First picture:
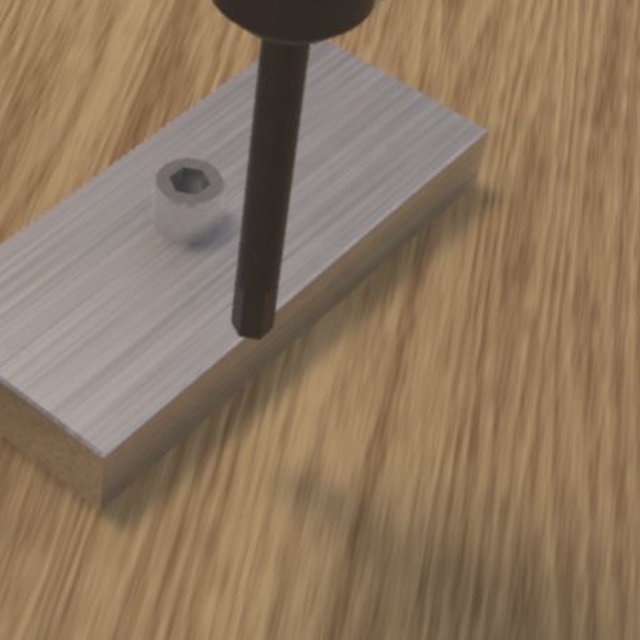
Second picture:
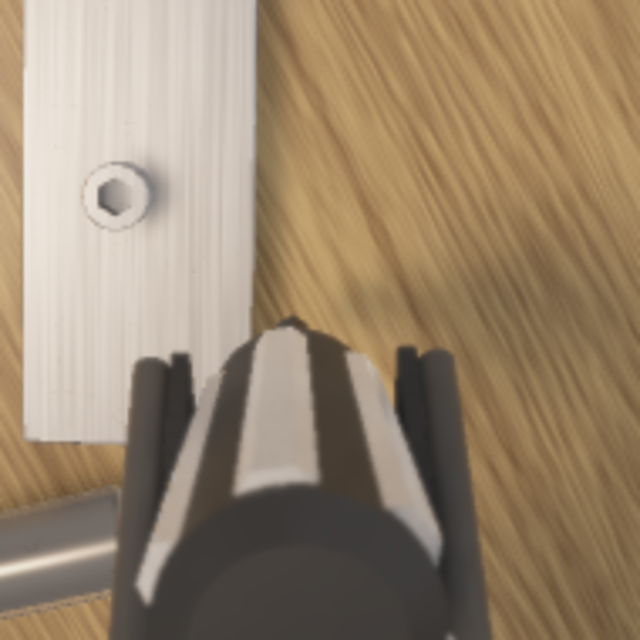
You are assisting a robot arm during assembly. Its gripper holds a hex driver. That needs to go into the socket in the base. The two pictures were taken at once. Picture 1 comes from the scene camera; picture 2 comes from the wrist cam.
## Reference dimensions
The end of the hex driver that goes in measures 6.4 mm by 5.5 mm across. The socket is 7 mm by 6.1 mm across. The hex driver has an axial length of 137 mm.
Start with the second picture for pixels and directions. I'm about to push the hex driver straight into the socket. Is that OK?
No. Turn the hex driver 2 deg clockwise, as seen from its back end. Move the hex driver 30.8 mm left and 22.7 mm up in the image. Then push it straight in.
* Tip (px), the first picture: [251, 326]
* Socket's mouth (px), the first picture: [189, 180]
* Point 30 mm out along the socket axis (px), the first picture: [201, 39]
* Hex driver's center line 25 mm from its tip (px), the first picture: [266, 203]
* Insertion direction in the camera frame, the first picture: [-0.04, 0.71, 0.70]
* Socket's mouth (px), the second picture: [115, 196]
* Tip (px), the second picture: [292, 332]
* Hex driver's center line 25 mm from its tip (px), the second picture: [292, 358]
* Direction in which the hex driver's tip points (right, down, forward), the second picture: [0.03, 0.03, 1.00]
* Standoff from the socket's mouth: 5.8 mm
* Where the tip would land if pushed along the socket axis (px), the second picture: [291, 327]
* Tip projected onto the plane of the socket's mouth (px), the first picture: [248, 352]
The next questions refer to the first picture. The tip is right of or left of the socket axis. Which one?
Right
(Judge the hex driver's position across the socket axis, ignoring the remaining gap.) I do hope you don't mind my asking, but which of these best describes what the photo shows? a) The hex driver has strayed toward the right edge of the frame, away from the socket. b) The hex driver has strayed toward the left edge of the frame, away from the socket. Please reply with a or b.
a
